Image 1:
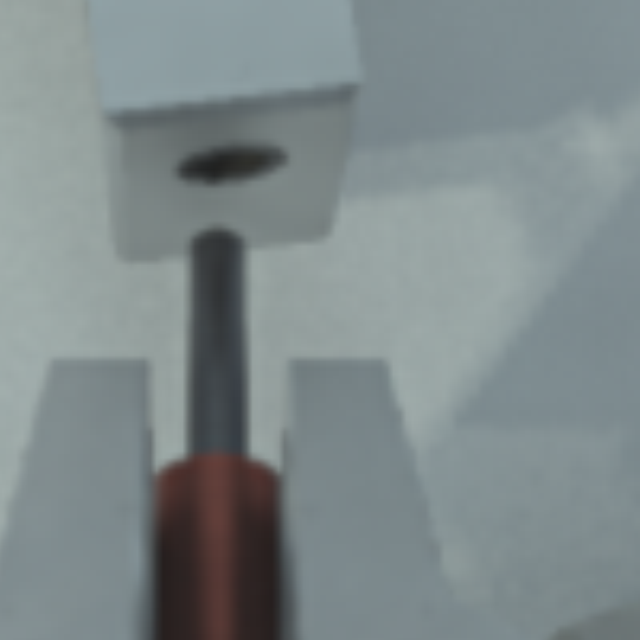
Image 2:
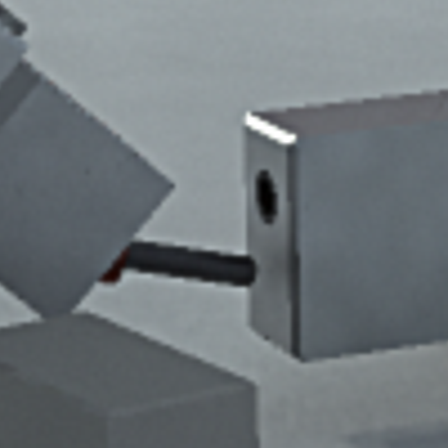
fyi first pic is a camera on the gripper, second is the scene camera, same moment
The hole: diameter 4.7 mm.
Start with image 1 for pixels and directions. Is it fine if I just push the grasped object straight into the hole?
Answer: Not yet. Tilt the grasped object's tail end 7° right and 14° to the far side, pivoting on its tip. Shift the grasped object 1.6 mm right and 9.8 mm to the near side. Then guide it straight in.
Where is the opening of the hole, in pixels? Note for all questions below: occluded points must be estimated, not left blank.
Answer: [232, 164]
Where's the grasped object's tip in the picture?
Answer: [217, 238]
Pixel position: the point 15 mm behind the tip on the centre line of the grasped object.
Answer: [217, 438]
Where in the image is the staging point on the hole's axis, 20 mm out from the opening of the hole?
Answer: [275, 470]
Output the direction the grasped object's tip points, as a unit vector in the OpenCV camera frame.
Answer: [0.00, -0.87, 0.49]
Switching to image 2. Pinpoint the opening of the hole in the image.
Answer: [266, 197]
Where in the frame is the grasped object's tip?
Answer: [253, 272]
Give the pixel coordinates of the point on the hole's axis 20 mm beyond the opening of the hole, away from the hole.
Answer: [119, 215]
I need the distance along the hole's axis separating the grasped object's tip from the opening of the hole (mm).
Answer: 1.6
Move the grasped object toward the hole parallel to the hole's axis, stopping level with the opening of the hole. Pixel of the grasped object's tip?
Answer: [265, 271]
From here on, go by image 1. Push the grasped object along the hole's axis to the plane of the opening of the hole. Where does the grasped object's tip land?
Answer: [214, 215]
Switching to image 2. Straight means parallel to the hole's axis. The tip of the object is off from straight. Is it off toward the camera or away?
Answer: toward
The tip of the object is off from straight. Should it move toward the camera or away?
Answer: away
